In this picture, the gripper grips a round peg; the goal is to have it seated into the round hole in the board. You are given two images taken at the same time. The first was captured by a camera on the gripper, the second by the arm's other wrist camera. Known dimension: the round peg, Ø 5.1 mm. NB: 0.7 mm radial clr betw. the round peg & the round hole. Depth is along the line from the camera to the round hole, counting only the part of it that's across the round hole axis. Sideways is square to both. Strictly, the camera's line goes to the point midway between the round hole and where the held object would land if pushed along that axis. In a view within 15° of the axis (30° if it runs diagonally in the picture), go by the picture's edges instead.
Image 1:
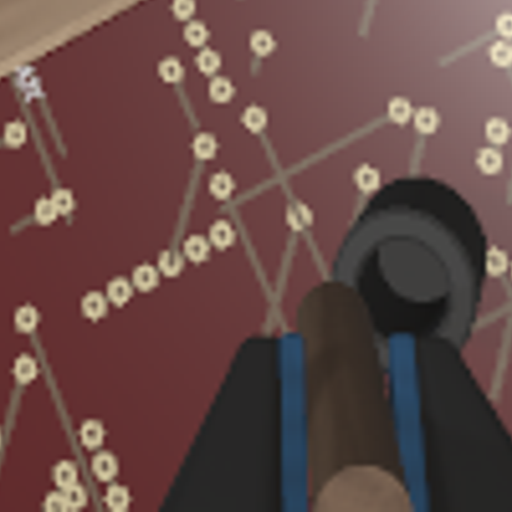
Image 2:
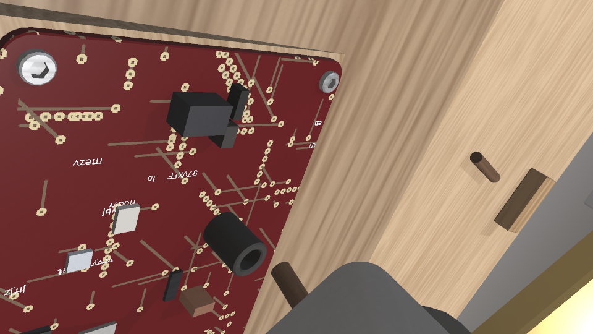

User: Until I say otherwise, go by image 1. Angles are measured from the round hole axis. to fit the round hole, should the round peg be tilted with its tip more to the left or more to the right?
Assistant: right
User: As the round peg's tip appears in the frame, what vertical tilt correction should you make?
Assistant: Tip tilted down
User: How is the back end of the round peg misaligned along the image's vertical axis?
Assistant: Tilted down
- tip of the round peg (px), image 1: (333, 324)
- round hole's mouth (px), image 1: (403, 292)
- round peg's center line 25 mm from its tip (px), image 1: (357, 482)
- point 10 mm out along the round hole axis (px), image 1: (388, 327)
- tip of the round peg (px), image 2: (280, 268)
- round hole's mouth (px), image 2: (251, 260)
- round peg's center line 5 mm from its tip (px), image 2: (290, 284)
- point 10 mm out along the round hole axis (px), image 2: (275, 286)
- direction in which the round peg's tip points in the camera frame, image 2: [-0.48, -0.63, 0.61]
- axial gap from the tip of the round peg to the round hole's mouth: 8 mm
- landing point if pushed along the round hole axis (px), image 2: (259, 248)
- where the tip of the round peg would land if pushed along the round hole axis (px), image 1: (348, 295)
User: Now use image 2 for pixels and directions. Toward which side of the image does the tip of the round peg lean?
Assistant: Right
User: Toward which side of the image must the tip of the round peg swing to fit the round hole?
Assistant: Left
